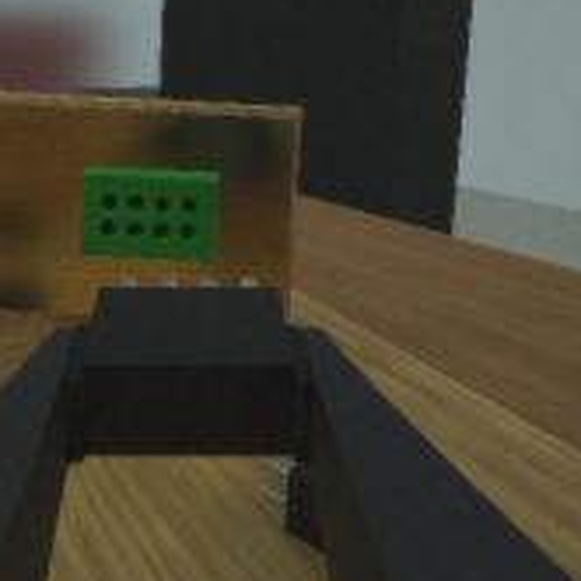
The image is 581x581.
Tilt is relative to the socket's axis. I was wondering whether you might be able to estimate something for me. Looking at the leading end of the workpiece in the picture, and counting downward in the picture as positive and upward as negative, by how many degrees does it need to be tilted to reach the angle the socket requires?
+7°
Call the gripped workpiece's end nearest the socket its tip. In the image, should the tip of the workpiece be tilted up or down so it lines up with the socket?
down
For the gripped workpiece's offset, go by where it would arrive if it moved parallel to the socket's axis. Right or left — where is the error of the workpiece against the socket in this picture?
Right
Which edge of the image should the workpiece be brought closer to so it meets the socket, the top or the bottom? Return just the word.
bottom
